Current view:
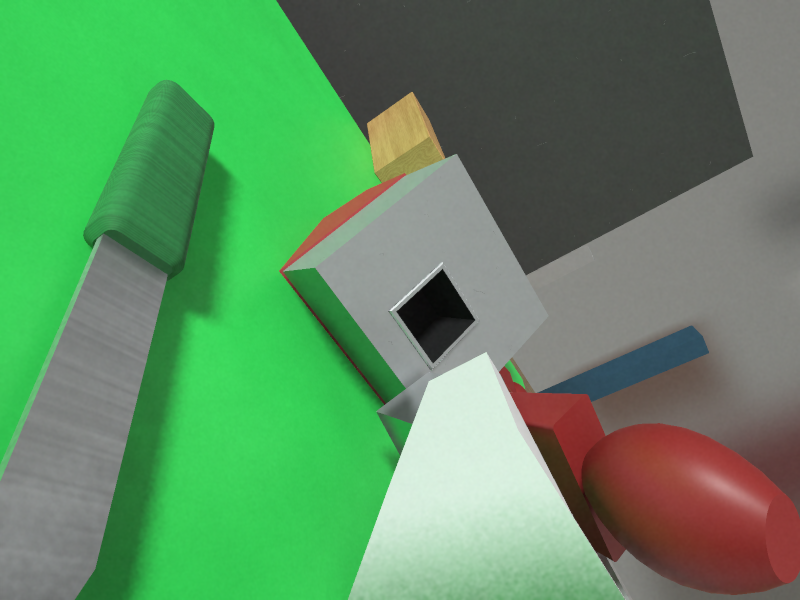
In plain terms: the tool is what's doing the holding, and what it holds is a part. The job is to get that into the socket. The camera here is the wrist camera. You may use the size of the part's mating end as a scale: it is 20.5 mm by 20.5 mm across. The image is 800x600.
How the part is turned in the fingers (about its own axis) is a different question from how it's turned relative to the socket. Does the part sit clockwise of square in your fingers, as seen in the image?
Yes
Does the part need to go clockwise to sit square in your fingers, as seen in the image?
No
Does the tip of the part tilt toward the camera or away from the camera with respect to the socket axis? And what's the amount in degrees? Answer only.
away, 1°
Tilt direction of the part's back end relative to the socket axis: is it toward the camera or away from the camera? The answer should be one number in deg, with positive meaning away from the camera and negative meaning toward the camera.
-1
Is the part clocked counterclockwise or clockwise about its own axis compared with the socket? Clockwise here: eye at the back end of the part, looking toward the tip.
clockwise
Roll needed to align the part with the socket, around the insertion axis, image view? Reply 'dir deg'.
ccw 10
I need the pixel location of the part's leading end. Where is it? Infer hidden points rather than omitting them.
[416, 419]
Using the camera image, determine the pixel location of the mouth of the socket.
[437, 316]
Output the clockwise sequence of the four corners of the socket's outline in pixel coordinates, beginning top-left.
[396, 311], [442, 268], [475, 320], [432, 363]
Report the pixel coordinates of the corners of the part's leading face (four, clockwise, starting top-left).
[376, 411], [426, 374], [452, 426], [406, 465]
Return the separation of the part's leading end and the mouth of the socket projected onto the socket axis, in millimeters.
1.2 mm
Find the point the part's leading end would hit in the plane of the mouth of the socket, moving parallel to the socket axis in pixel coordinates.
[414, 418]
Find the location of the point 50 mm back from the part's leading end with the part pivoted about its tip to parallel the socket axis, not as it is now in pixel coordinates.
[542, 479]
